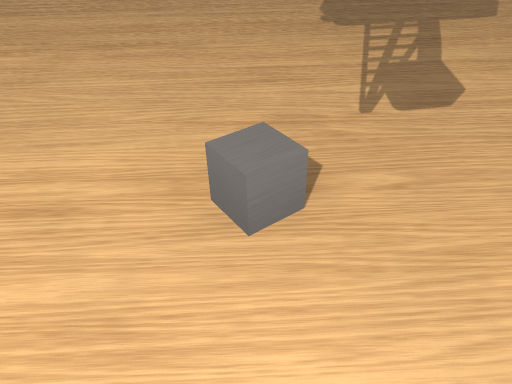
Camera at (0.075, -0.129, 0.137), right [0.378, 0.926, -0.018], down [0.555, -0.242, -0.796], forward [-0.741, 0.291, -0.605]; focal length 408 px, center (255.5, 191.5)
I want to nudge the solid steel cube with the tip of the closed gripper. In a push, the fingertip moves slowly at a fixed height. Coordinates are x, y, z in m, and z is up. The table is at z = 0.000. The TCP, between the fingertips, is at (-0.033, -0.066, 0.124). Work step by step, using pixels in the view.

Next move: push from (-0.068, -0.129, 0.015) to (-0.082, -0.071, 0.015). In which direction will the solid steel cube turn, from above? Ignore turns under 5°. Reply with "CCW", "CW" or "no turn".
Center of mass: (256, 176)
Path: (139, 231) to (249, 184)
The line of the push goes through the center of mass.
That leaves almost no lever to turn it.
Answer: no turn
